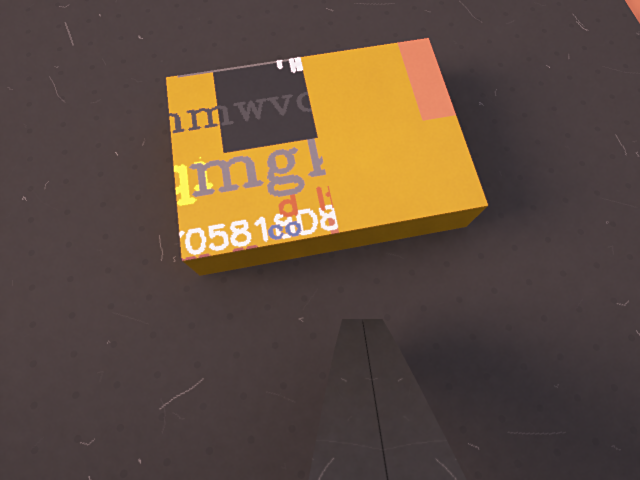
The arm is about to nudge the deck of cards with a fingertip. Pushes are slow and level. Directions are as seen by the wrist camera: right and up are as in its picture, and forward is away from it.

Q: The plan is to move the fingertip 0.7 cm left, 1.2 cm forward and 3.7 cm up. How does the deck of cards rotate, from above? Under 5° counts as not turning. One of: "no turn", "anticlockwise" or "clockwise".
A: no turn

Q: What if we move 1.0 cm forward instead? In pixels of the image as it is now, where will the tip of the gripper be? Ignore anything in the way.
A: [356, 331]

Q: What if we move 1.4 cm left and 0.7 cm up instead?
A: [304, 313]
